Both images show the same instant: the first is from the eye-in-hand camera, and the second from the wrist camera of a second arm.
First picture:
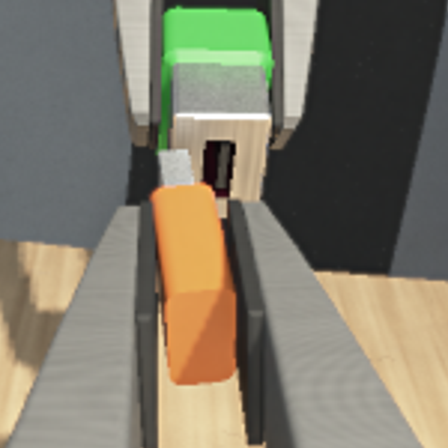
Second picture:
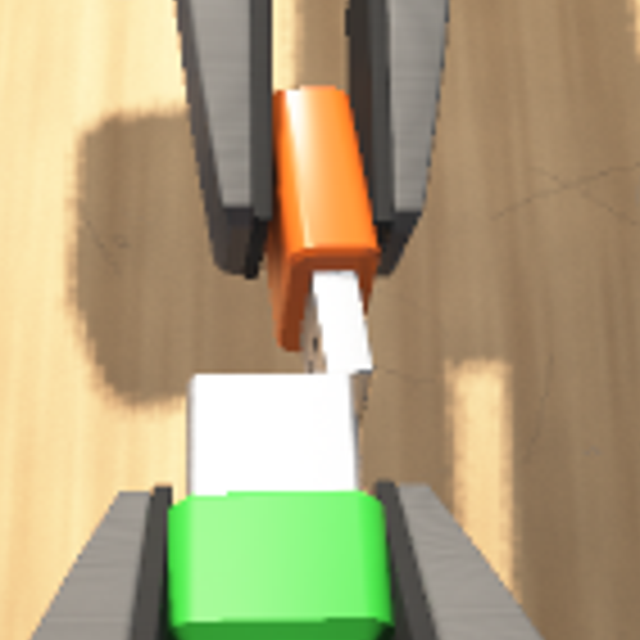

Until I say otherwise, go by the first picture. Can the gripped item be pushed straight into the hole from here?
Not yet. Swing the gripped item's back end 5° left and 6° farther from the camera, pivoting on its tip. Turn it 4° clockwise, as seen from its back end. Move the gripped item 6.9 mm right and 1.7 mm farther from the camera. Then push it straight in.
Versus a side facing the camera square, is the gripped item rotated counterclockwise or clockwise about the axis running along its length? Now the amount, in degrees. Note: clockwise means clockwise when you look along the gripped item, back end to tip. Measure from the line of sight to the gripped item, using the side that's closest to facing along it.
clockwise, 6°
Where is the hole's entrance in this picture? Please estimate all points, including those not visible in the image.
(217, 170)
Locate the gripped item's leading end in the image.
(174, 180)
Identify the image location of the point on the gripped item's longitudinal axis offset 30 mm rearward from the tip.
(198, 320)
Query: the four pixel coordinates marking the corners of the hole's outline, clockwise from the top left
(204, 140), (236, 141), (229, 198), (199, 197)
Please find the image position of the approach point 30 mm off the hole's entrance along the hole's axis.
(228, 320)
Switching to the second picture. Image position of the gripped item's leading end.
(343, 407)
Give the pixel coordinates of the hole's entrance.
(271, 445)
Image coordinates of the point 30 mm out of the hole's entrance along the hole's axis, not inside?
(263, 220)
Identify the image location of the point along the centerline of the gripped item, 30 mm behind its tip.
(304, 169)
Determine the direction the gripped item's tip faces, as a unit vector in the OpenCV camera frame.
[0.10, 0.83, -0.55]
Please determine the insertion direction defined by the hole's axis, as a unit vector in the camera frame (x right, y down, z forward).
[0.02, 0.76, -0.64]
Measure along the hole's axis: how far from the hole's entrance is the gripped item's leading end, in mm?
3.6 mm
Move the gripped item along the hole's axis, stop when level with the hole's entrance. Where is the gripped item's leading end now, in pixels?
(345, 437)
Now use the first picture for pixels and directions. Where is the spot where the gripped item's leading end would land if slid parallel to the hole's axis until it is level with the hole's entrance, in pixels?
(173, 164)
